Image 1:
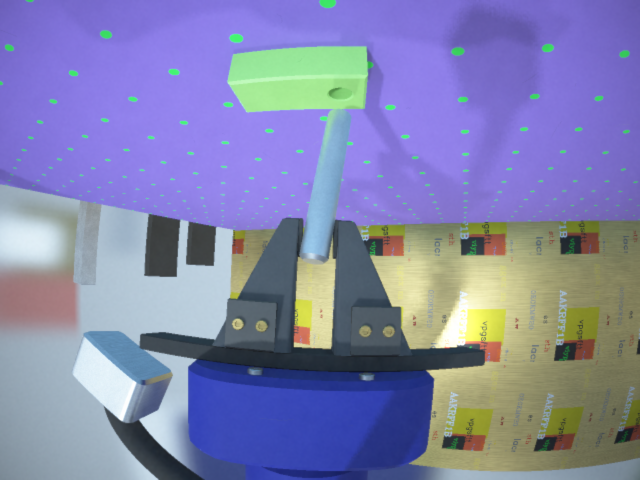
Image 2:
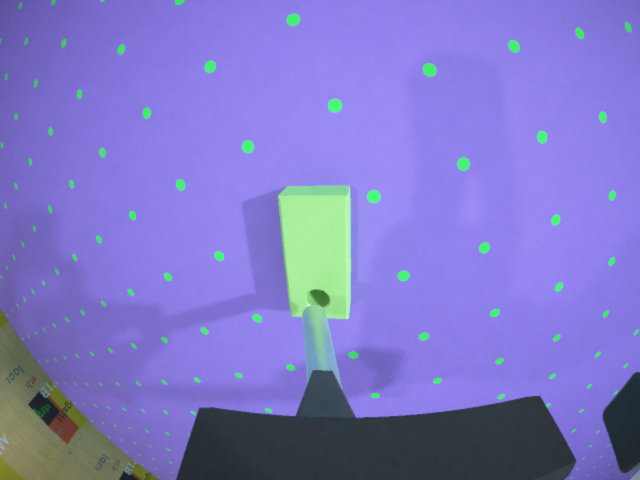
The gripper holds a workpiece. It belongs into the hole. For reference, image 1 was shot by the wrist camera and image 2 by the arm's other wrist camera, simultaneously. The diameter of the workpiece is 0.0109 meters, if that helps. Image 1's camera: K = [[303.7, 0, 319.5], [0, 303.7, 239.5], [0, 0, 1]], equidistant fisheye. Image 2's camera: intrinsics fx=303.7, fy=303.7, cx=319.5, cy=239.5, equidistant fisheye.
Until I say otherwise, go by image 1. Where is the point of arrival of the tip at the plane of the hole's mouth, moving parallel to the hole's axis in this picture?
[340, 94]

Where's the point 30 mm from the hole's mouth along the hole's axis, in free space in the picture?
[339, 151]

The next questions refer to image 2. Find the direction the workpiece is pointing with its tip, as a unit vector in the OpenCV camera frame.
[-0.09, -0.29, 0.95]

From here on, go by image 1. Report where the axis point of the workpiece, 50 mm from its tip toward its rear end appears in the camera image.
[322, 210]

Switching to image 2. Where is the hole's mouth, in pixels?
[317, 299]

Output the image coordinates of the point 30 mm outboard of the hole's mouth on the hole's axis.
[306, 341]

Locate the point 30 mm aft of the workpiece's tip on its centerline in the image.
[319, 353]

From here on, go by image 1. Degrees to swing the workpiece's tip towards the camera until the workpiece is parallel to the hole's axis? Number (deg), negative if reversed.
13

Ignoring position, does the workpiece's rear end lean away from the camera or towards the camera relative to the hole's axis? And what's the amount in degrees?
Towards, 13°

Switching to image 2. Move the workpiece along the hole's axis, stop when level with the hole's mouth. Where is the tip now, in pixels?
[317, 299]

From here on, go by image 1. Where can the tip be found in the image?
[340, 114]

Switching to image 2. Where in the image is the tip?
[313, 313]

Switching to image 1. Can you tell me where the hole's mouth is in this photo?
[340, 94]

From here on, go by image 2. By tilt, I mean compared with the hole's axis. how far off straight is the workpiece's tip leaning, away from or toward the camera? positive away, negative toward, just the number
+10°

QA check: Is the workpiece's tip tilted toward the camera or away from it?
The tip is tilted 10° away from the camera.
